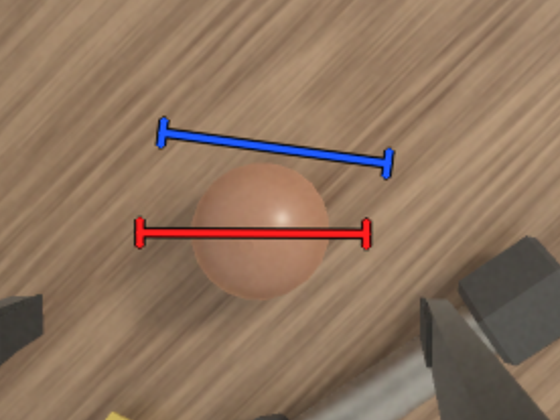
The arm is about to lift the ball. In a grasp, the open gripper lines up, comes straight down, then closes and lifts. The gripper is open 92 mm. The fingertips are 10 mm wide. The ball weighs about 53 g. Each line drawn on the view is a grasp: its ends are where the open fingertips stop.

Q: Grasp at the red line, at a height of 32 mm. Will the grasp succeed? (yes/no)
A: yes
